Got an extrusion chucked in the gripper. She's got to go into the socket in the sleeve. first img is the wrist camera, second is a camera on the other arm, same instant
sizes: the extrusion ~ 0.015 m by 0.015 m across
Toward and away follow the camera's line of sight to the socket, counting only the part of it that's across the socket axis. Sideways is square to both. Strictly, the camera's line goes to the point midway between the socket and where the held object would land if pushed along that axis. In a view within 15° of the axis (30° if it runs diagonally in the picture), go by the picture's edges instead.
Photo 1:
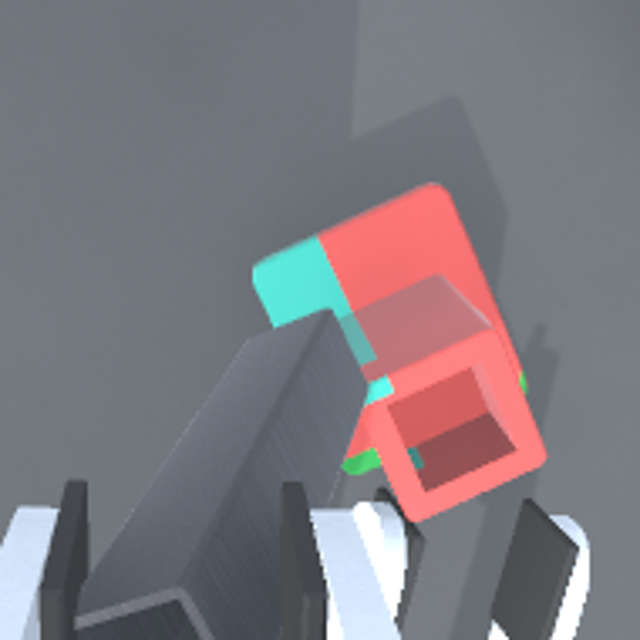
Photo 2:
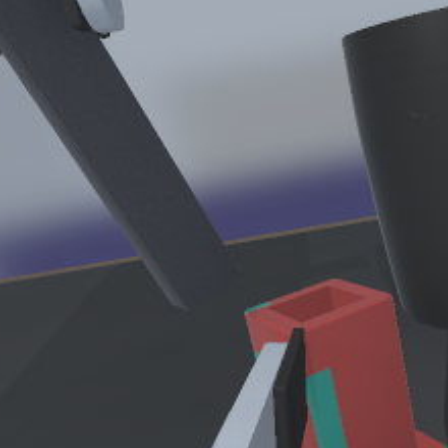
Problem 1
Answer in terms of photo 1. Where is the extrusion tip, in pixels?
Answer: [307, 366]
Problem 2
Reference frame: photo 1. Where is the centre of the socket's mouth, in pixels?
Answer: [453, 428]
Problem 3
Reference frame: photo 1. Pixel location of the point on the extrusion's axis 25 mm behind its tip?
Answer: [273, 433]
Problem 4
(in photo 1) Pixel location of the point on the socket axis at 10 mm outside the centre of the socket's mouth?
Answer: [466, 450]
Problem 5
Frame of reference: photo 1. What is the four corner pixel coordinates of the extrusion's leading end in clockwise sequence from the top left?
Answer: [243, 340], [330, 305], [372, 392], [285, 424]
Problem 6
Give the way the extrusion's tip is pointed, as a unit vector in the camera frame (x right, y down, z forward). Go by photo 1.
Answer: [0.28, -0.41, 0.87]
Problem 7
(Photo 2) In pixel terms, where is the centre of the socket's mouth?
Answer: [316, 302]
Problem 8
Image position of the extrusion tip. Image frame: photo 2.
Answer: [206, 289]
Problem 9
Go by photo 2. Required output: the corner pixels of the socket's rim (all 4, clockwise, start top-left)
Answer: [266, 307], [328, 285], [367, 297], [301, 322]
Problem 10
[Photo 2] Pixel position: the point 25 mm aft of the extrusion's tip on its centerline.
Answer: [147, 196]
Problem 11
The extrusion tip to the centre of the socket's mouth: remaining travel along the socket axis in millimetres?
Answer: 5.1 mm
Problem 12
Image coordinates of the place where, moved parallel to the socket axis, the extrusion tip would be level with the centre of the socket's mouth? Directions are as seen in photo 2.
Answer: [211, 309]
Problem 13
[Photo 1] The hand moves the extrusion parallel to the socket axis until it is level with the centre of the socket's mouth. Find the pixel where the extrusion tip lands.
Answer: [304, 357]
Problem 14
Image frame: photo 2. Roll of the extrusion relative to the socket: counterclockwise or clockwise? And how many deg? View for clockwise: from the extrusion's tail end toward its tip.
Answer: 1° counterclockwise
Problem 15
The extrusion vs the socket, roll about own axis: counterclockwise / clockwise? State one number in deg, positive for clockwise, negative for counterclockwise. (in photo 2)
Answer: -1
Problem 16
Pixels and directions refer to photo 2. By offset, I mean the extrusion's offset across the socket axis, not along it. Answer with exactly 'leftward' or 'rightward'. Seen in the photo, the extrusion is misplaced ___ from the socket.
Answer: leftward
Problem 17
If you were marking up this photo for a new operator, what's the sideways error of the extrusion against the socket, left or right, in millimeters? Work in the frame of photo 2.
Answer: Left, 23.6 mm
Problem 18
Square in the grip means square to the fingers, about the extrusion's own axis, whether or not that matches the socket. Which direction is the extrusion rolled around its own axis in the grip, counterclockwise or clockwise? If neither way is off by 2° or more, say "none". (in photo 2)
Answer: Counterclockwise
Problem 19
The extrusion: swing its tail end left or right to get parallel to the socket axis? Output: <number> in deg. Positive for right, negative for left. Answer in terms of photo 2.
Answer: 16
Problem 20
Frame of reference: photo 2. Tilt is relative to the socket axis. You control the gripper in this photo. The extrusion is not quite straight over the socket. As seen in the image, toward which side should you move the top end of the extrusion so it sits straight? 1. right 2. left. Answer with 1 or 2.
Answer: 1
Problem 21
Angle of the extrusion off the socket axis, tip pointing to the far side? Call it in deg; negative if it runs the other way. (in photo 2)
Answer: 4
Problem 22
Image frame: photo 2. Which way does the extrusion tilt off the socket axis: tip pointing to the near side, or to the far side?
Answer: Far side
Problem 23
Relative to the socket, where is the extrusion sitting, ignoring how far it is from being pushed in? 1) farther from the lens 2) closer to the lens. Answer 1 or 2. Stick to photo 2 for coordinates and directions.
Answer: 1
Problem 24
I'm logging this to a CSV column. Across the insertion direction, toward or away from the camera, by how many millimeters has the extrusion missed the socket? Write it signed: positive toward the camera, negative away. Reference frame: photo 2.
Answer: -14.0
